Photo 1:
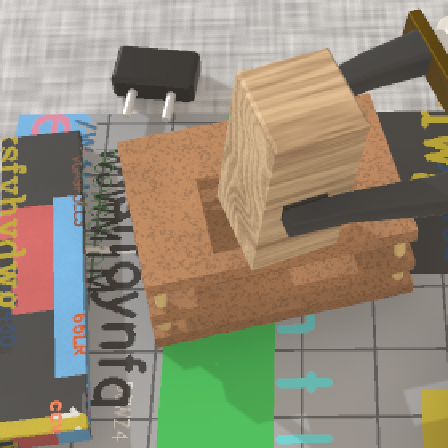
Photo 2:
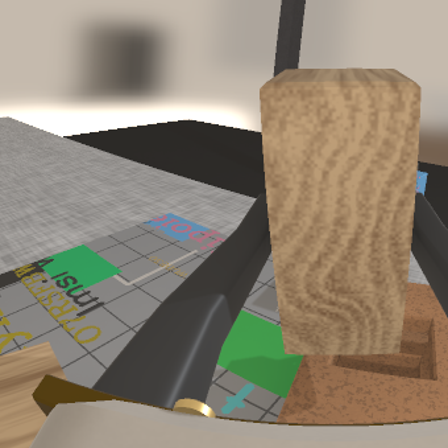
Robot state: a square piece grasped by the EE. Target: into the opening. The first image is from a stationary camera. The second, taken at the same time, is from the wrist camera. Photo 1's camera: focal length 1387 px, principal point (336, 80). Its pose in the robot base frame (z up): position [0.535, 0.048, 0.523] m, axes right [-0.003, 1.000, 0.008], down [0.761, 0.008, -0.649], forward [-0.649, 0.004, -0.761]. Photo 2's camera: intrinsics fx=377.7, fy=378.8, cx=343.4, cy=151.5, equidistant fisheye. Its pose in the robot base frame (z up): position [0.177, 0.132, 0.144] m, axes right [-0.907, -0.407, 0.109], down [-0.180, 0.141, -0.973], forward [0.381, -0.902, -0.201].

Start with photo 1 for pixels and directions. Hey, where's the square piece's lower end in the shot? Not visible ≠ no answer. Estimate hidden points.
(276, 220)
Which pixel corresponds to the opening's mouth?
(250, 206)
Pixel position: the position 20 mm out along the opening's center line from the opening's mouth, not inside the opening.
(248, 177)
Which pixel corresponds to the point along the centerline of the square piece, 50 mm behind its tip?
(291, 152)
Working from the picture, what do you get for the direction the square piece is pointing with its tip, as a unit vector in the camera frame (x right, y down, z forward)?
[-0.15, 0.59, 0.79]
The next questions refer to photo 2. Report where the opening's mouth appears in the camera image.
(386, 340)
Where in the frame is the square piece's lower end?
(341, 320)
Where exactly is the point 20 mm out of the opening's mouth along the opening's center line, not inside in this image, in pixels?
(395, 299)
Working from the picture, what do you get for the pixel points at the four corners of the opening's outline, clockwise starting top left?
(347, 306), (431, 319), (434, 378), (330, 362)
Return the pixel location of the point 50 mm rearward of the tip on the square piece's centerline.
(340, 194)
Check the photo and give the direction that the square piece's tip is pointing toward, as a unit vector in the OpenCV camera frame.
[0.00, 0.95, 0.30]
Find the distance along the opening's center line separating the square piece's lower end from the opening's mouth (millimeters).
11.7 mm
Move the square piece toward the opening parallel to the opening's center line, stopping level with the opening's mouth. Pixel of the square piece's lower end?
(338, 343)
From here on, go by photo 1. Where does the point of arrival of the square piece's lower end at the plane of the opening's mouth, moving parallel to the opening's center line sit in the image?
(276, 237)
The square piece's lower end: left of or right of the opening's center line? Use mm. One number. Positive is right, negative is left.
10.1
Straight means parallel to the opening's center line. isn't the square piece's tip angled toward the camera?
no
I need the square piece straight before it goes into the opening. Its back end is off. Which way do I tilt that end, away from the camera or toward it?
Away from the camera.
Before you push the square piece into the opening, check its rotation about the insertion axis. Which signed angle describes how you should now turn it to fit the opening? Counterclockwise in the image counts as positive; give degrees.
-10°
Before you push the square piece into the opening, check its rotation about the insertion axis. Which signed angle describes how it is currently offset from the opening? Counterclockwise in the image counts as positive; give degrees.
+10°
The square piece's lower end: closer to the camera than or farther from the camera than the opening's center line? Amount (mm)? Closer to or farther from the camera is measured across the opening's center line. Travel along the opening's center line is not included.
Closer, 16.2 mm
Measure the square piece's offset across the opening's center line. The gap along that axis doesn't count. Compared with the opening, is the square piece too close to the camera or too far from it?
Too close
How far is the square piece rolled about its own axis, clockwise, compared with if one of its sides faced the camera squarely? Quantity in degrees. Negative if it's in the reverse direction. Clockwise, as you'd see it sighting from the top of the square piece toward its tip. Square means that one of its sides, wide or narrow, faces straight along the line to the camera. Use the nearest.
-34
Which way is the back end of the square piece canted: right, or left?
It's canted right.
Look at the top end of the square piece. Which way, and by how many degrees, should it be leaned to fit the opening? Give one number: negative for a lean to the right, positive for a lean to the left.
+8°
